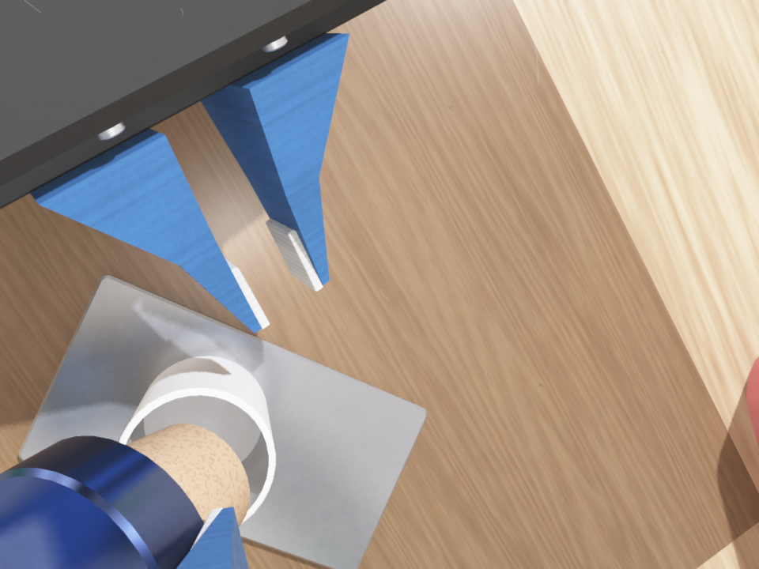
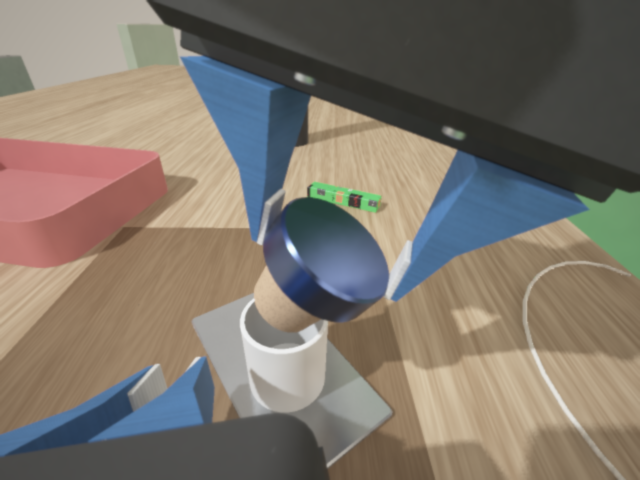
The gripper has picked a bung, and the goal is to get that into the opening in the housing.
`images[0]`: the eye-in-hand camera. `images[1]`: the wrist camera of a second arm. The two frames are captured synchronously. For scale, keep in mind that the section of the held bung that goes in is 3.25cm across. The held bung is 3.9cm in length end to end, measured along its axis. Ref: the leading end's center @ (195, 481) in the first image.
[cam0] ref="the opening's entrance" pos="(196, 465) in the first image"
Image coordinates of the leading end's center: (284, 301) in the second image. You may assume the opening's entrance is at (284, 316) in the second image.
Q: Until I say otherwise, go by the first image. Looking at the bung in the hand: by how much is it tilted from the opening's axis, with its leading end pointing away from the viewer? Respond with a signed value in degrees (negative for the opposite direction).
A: -16.0
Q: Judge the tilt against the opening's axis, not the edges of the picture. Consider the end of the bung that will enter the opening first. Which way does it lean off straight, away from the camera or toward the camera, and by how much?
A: Toward the camera, 16.0°
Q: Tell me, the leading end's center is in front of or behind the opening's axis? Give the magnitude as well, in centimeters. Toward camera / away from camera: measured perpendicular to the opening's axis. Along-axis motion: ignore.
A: behind, 0.09 cm
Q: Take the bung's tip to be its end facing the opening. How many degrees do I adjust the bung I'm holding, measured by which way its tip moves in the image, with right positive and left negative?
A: -29.6°
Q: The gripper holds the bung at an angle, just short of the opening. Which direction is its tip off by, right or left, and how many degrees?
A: Right, 29.6 degrees
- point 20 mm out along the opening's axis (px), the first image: (190, 498)
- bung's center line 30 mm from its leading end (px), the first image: (97, 562)
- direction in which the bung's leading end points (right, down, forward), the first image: [0.34, -0.22, 0.91]
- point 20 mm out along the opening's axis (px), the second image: (282, 279)
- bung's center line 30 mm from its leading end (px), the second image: (326, 258)
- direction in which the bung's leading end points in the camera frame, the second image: [-0.55, 0.62, 0.56]
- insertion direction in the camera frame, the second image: [-0.02, 0.83, 0.55]
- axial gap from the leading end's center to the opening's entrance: 0.77 cm
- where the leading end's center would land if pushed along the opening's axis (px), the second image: (285, 314)
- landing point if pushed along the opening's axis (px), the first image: (197, 469)
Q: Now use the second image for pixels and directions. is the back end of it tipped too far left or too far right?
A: right
